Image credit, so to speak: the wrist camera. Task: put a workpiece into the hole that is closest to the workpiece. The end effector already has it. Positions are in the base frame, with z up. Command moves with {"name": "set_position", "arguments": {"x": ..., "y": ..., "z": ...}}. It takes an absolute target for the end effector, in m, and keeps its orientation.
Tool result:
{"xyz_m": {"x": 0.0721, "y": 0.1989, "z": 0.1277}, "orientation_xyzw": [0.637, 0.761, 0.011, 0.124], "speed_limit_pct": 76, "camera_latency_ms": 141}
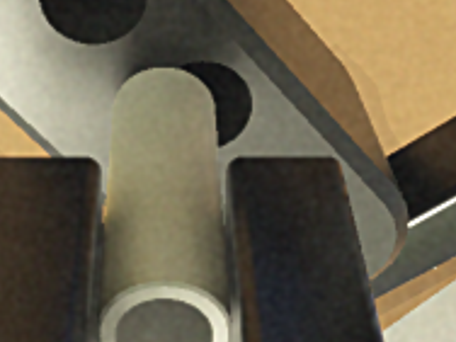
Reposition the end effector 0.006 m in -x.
{"name": "set_position", "arguments": {"x": 0.0661, "y": 0.1989, "z": 0.1277}}
